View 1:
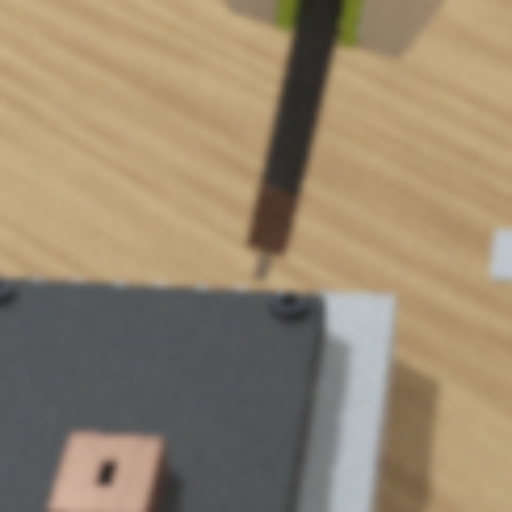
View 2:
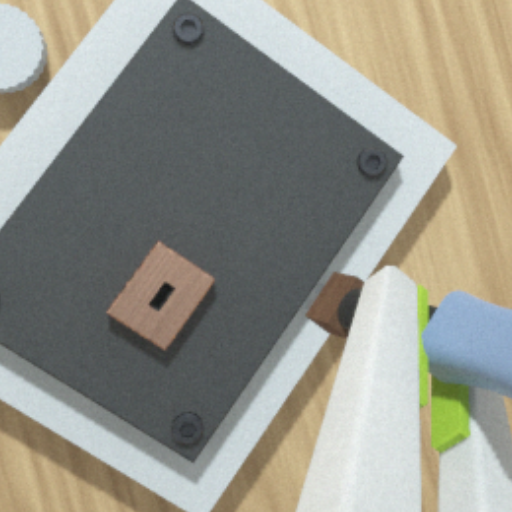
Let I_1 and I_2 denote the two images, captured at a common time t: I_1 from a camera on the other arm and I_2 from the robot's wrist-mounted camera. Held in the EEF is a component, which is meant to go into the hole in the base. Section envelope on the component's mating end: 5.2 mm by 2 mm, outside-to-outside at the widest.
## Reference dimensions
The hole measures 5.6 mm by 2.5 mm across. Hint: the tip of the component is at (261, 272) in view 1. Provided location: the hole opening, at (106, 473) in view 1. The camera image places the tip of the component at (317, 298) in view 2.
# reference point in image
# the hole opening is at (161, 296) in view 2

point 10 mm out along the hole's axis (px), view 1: (99, 421)
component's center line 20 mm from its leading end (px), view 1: (290, 146)
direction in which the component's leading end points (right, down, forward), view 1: [-0.26, 0.80, 0.54]
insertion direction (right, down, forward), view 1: [-0.04, 0.73, 0.68]
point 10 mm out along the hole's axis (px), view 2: (162, 303)
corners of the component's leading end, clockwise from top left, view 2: (320, 283), (328, 289), (313, 313), (305, 307)
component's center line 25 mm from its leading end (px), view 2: (382, 316)
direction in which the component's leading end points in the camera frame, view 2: [-0.53, 0.02, 0.85]
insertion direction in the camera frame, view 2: [-0.28, 0.03, 0.96]
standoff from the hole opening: 24.4 mm
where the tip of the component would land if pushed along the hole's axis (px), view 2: (297, 283)
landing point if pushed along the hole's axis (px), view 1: (269, 403)
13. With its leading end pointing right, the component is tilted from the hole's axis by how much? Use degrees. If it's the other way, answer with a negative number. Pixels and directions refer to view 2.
-15
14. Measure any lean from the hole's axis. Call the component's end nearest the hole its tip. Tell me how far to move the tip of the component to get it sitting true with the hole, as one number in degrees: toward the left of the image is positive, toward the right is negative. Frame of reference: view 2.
-15°
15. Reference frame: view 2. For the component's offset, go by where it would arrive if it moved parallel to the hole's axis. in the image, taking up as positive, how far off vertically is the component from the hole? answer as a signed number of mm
+1.7 mm
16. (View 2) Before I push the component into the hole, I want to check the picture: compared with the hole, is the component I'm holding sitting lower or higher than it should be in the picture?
higher
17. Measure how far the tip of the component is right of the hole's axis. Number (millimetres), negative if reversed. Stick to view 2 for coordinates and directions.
27.3
